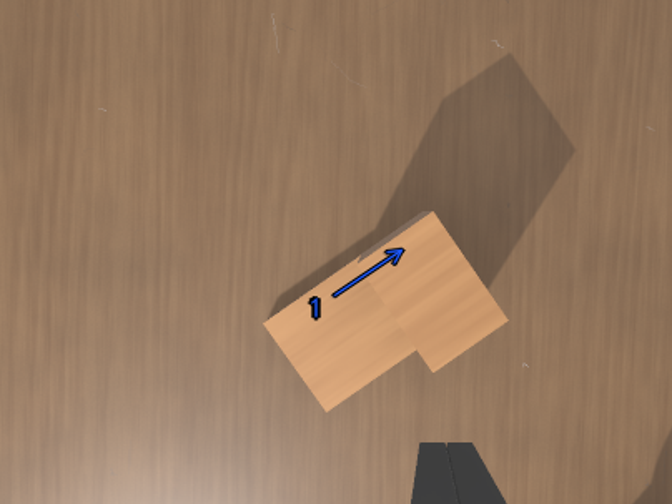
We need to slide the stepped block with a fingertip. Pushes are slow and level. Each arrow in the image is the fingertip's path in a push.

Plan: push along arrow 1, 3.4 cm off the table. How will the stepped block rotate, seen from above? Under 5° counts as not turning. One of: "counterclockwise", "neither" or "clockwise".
clockwise
